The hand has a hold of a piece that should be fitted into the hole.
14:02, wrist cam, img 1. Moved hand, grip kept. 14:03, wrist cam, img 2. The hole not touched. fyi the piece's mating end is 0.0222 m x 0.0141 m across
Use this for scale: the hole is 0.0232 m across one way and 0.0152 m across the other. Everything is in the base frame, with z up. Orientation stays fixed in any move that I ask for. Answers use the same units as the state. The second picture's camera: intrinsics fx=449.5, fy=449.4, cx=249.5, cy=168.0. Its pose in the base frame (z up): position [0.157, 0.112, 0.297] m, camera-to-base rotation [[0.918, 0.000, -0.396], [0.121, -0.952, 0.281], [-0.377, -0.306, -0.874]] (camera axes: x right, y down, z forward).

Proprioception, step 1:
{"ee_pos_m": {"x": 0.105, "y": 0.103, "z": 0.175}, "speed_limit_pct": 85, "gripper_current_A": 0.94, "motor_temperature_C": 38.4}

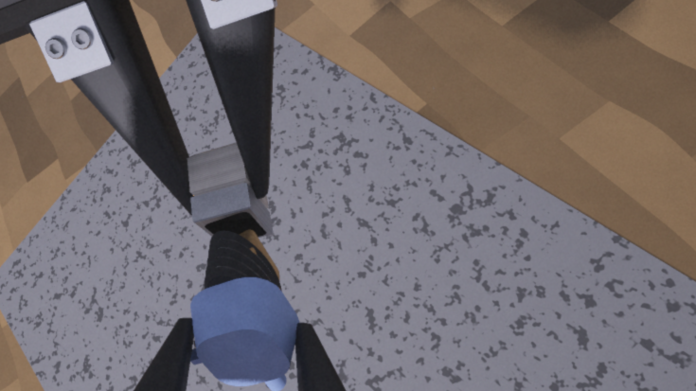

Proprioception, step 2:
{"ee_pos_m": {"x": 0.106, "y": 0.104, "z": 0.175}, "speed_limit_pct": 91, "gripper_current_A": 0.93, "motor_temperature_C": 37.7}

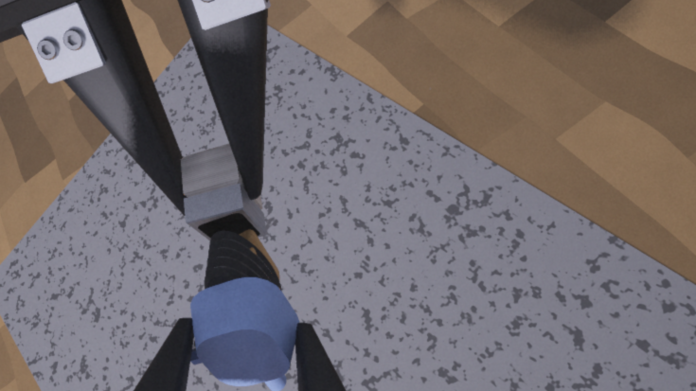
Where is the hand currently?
{"x": 0.106, "y": 0.104, "z": 0.175}
